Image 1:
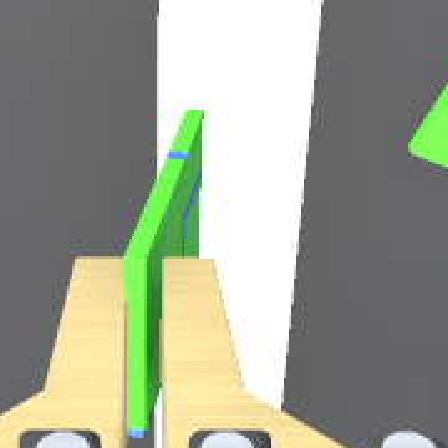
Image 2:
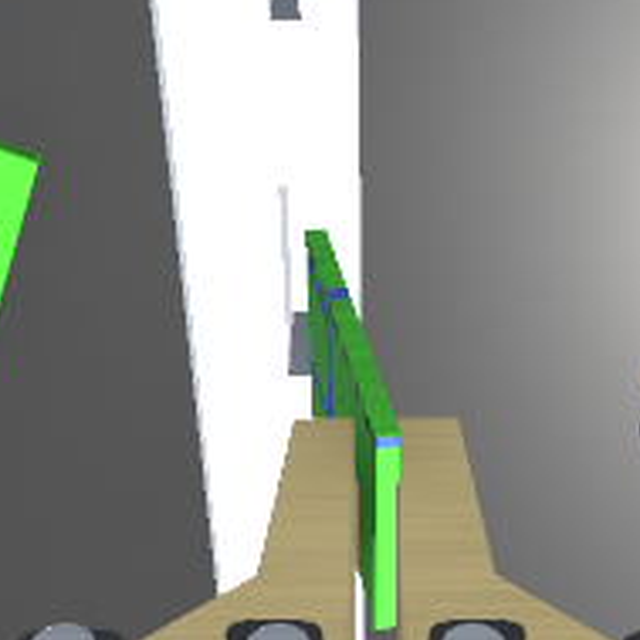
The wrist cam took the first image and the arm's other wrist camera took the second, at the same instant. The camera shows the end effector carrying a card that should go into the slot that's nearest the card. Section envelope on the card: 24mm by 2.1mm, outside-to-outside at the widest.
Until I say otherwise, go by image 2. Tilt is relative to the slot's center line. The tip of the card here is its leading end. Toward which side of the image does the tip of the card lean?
Left

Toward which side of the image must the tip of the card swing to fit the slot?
Right

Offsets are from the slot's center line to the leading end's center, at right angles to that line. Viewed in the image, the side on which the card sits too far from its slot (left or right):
Right

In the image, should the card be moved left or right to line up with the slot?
Left

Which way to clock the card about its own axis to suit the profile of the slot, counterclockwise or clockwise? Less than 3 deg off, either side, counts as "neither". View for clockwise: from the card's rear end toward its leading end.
neither
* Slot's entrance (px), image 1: (210, 162)
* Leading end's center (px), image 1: (192, 194)
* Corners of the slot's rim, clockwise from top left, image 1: (201, 76), (226, 76), (218, 241), (196, 241)
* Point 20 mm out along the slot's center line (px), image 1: (218, 251)
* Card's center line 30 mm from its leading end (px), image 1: (139, 342)
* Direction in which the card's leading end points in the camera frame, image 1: [0.22, -0.59, 0.78]
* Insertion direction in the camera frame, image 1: [0.00, -0.61, 0.79]
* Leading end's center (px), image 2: (318, 326)
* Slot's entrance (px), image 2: (297, 285)
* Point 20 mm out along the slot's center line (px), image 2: (288, 400)
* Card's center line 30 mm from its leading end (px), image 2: (382, 523)
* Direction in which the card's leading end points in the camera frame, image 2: [-0.22, -0.66, 0.72]
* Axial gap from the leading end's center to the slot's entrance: 7.6 mm
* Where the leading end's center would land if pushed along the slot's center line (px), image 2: (320, 285)
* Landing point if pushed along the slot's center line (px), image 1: (190, 162)

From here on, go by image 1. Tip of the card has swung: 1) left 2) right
2

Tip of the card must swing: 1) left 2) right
1
